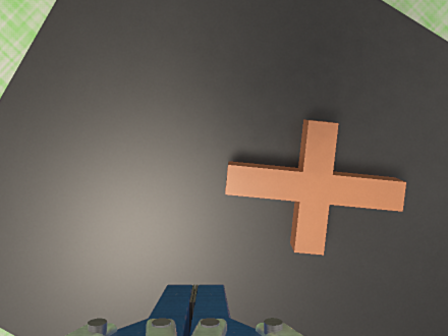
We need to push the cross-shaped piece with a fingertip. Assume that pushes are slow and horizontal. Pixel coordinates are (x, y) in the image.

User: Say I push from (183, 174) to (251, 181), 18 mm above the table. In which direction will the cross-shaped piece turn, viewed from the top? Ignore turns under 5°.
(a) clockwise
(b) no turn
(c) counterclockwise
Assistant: b

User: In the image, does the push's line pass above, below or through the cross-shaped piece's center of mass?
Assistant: Through it

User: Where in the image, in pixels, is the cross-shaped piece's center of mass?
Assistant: (313, 185)
